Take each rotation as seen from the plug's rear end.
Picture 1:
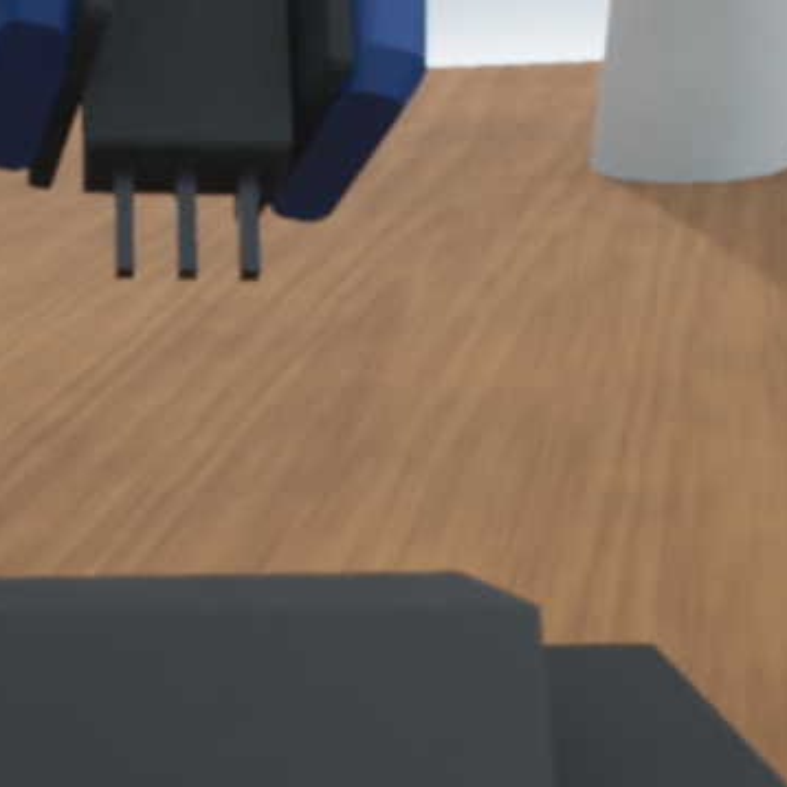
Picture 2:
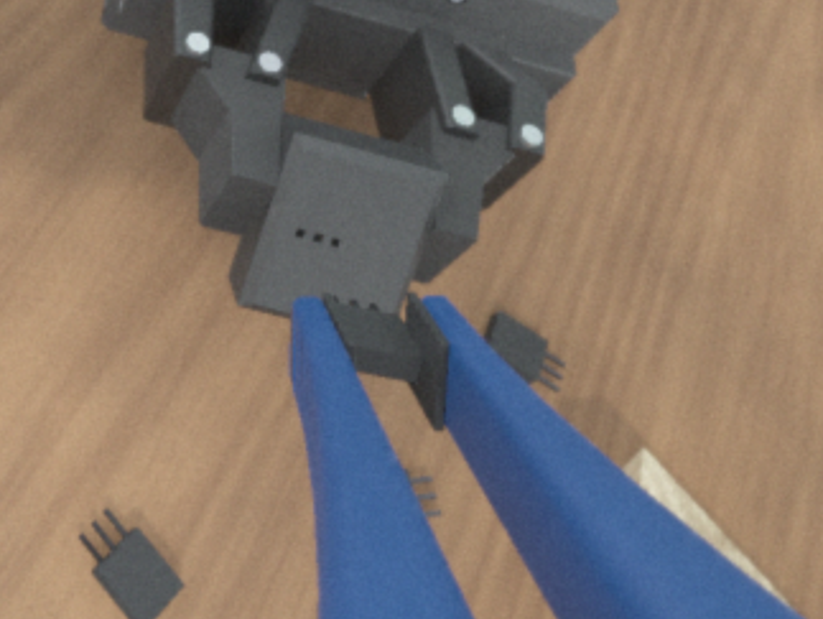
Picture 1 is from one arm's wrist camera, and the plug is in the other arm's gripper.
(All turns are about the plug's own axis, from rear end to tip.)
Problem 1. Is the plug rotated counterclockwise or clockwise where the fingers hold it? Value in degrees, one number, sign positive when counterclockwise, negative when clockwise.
-13
